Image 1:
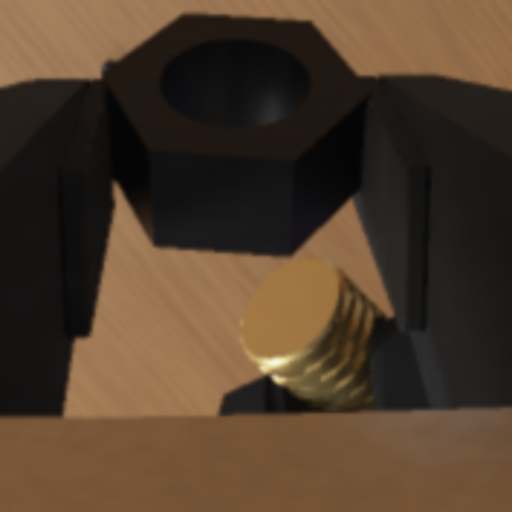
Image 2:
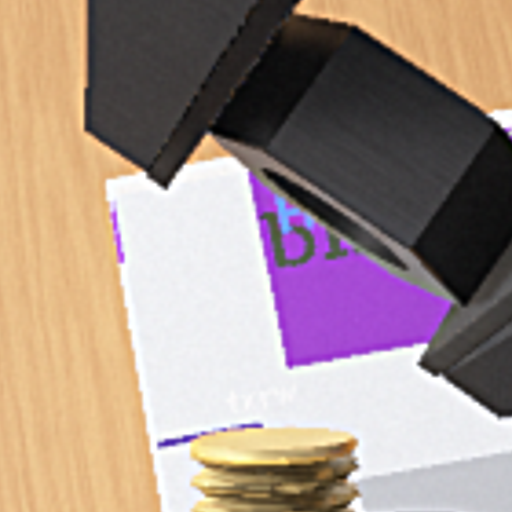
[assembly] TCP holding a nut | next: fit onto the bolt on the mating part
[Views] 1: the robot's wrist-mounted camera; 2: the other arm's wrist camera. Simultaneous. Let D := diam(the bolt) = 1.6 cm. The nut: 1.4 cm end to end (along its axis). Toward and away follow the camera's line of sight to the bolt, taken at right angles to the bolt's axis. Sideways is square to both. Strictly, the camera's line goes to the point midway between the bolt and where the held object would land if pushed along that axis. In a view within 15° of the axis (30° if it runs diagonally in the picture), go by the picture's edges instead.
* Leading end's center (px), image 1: [234, 178]
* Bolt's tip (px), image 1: [289, 308]
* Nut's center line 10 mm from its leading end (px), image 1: [235, 108]
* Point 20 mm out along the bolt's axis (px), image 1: [190, 218]
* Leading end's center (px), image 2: [334, 219]
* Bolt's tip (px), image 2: [274, 437]
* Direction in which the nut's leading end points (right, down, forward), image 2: [-0.57, 0.82, 0.10]
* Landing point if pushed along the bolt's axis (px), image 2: [339, 431]
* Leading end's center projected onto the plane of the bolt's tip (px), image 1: [329, 270]

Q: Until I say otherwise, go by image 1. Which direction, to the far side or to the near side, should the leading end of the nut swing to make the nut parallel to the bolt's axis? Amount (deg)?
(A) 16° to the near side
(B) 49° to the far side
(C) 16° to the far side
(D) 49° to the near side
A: A

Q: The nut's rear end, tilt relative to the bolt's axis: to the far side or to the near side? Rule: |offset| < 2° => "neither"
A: Near side

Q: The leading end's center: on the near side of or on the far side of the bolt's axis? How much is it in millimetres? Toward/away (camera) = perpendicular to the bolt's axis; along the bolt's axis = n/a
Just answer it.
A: 0.7 mm to the near side

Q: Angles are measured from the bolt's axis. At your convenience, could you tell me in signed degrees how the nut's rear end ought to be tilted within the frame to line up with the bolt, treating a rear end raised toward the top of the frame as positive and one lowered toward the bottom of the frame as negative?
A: -33°

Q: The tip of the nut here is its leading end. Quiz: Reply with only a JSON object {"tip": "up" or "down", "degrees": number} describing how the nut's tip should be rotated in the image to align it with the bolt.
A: {"tip": "up", "degrees": 33}

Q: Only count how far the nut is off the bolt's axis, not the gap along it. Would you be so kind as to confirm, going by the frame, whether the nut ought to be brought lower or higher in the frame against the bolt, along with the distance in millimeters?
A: Lower, 6.7 mm

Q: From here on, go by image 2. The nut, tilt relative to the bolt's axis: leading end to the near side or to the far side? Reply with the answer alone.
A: Near side

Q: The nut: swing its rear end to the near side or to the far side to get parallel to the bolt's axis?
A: Near side
